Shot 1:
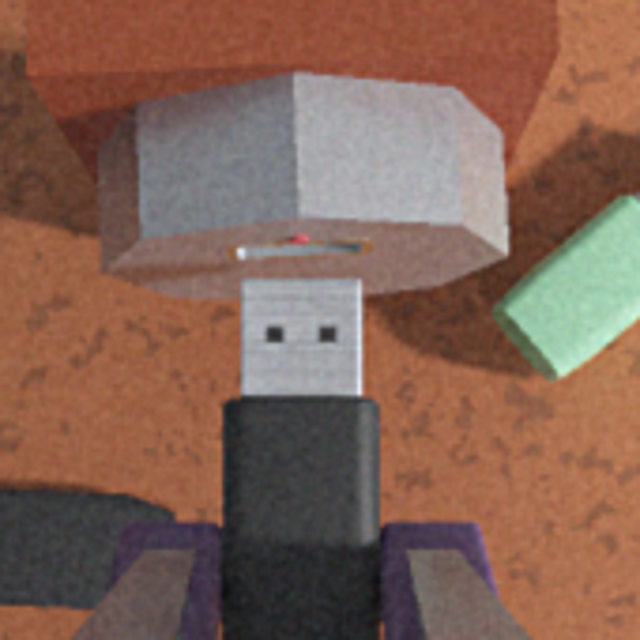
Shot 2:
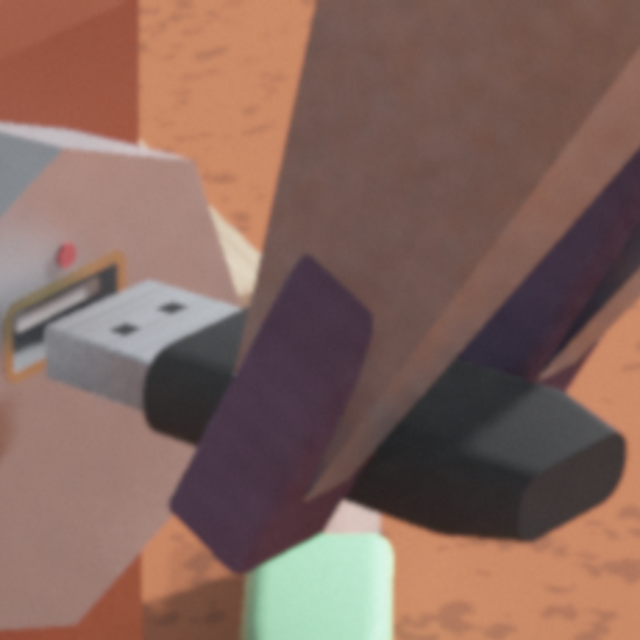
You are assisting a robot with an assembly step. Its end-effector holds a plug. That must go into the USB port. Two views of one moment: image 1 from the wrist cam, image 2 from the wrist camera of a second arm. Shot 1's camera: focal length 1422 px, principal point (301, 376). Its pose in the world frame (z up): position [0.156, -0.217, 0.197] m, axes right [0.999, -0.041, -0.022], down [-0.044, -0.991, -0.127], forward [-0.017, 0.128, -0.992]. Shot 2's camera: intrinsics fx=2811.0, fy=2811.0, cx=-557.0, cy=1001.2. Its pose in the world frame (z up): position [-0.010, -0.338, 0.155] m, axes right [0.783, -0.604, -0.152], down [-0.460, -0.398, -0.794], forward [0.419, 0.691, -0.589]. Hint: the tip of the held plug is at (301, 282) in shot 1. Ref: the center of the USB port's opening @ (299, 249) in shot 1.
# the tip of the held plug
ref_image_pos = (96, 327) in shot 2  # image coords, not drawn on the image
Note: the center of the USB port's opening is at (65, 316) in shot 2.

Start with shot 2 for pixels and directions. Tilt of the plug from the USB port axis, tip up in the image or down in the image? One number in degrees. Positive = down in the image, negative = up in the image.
-1
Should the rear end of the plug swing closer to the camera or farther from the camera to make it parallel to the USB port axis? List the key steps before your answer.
Tip at (96, 327)
30 mm back along its center line: (393, 427)
If it were straight, that would be at (404, 421)
The difference has a component of 7.9 px closer to the camera
At about 7.33 px/mm, that's 7.9 / 7.33 = 1.1 mm
Its rear end leans asin(1.1 / 30) = 2° that way, so its tip points farther from the camera
So: Farther
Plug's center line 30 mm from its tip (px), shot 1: (301, 582)
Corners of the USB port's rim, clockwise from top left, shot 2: (11, 314), (117, 260), (118, 318), (13, 373)
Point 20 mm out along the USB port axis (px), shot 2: (260, 375)
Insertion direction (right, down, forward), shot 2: [-0.60, -0.40, 0.69]
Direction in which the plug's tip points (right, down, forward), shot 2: [-0.57, -0.42, 0.71]
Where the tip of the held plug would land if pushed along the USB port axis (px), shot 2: (65, 318)
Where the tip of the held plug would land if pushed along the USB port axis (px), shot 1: (299, 250)
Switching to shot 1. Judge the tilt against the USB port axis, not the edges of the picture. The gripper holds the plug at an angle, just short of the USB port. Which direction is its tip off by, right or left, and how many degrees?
Right, 2 degrees
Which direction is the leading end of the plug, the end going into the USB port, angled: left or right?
right
